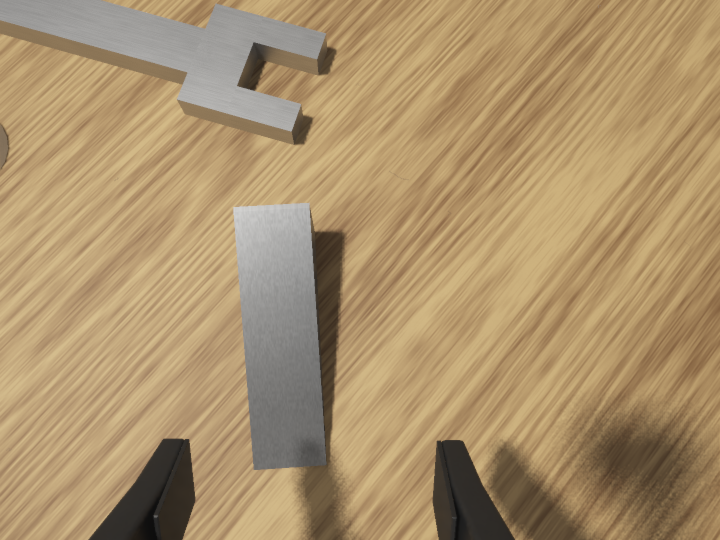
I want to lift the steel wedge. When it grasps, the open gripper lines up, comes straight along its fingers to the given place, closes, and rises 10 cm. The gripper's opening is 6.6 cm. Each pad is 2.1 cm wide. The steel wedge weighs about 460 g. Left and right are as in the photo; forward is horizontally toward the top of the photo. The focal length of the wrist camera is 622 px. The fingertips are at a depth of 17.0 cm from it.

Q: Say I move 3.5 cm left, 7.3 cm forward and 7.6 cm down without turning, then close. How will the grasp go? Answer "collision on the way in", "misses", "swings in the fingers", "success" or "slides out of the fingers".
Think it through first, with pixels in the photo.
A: Open fingertips: (165, 273) and (323, 274)
Their height above the table: 1.0 cm
Way in: clear.
The fingers overlap it by 2.3 cm from their tips.
Width at the pads: 2.9 cm
Once gripped, the pads press on it head-on.
Weight: about 460 g
Center of mass: (281, 307)
The pads can hold that.
Answer: success

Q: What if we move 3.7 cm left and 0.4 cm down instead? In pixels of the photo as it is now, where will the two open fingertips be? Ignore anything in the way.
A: (64, 469) and (301, 470)

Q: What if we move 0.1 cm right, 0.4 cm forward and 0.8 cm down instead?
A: (203, 452) and (433, 453)
